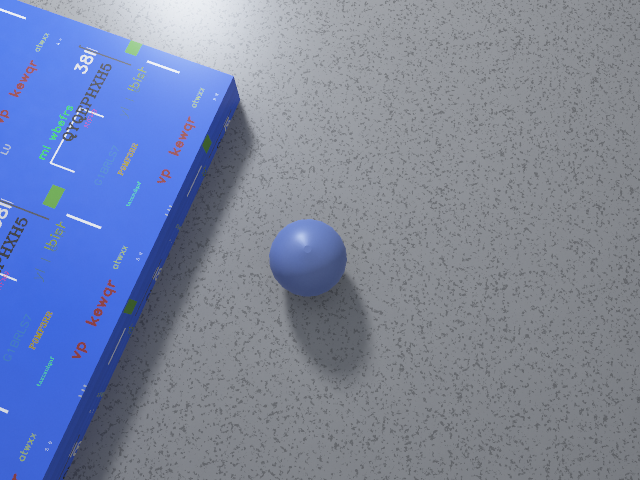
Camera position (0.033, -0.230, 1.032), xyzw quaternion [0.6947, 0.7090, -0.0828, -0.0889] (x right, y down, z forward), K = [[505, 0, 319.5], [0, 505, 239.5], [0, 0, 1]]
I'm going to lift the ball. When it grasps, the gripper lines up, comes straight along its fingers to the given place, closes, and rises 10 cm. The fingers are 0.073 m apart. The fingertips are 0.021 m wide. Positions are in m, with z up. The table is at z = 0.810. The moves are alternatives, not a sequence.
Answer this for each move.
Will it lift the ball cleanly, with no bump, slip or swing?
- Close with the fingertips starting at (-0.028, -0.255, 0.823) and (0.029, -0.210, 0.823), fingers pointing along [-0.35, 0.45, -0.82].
Yes
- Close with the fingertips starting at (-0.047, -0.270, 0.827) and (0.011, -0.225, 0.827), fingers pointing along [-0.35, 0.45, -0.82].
No
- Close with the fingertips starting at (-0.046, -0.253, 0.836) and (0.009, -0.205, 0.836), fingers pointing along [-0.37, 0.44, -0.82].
Yes
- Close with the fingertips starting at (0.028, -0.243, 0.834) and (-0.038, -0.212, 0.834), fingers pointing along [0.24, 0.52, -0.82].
Yes
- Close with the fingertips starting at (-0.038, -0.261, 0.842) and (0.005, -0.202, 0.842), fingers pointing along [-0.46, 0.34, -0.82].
No
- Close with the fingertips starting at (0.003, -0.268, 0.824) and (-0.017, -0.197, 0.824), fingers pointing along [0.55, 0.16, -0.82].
Yes
